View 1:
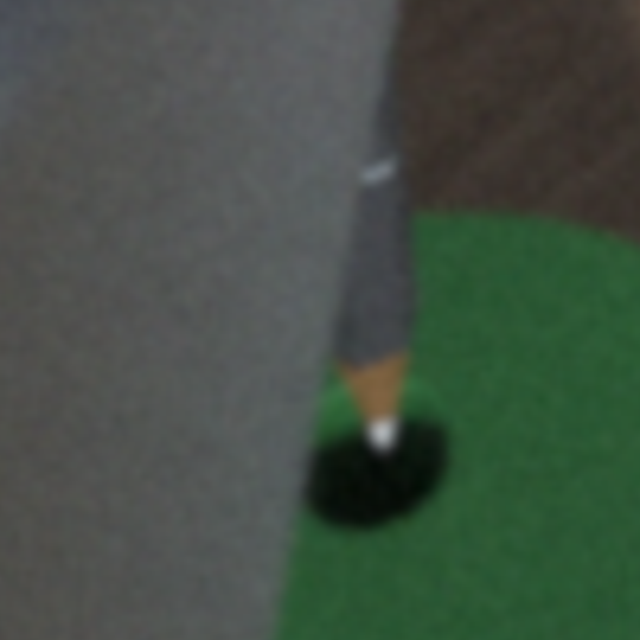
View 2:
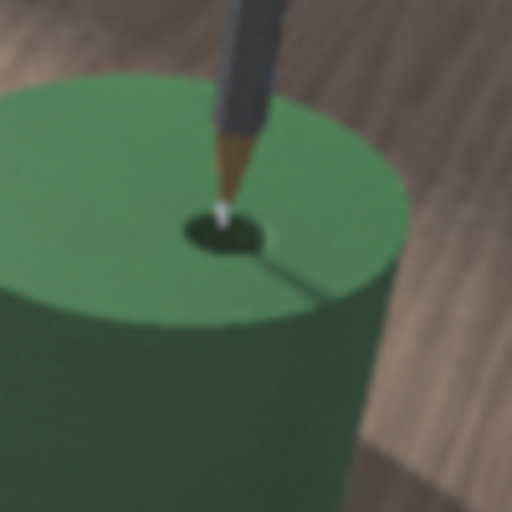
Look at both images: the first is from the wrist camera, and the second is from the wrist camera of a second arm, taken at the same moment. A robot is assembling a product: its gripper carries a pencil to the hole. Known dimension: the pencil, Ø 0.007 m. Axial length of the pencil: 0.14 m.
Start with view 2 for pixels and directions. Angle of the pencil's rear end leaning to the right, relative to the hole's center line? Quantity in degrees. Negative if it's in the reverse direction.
0.0
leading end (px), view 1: [383, 440]
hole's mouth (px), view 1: [371, 451]
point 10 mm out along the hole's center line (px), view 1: [362, 376]
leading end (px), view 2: [222, 223]
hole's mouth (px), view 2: [227, 232]
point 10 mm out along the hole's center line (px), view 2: [237, 167]
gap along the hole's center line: 1.5 mm
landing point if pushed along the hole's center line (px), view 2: [221, 233]
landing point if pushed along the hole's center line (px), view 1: [384, 451]

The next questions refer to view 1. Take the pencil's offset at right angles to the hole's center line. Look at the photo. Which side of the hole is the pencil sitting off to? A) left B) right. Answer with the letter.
B
